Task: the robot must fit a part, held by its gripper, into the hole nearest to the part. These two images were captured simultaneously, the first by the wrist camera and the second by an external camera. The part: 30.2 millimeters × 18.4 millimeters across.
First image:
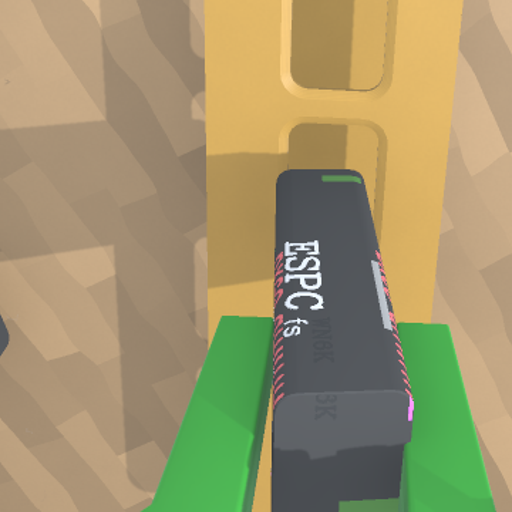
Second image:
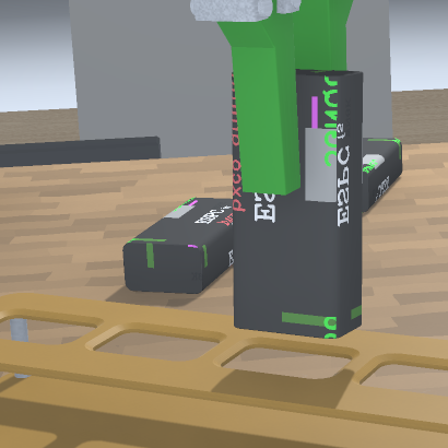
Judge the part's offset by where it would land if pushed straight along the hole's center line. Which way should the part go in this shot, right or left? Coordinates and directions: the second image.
It should go left.
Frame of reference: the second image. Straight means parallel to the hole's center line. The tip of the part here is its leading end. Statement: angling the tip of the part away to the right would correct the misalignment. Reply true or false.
true
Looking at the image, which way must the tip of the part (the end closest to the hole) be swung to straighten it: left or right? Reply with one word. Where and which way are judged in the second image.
right
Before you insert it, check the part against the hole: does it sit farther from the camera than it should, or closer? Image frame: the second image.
Closer
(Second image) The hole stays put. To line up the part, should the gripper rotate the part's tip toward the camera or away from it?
Rotate the tip 5° away from the camera.
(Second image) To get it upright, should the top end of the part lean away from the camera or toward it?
toward
